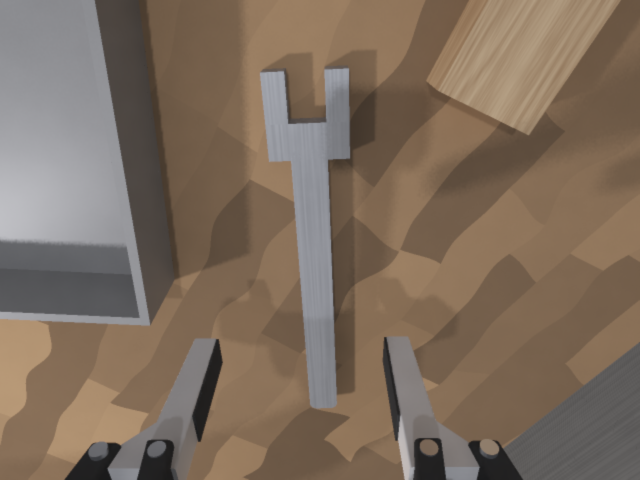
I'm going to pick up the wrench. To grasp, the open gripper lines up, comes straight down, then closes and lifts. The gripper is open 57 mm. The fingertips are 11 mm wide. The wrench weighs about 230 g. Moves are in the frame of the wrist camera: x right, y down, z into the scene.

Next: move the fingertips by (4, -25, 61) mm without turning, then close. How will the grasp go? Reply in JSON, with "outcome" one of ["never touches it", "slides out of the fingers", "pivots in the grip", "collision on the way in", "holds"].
{"outcome": "holds"}
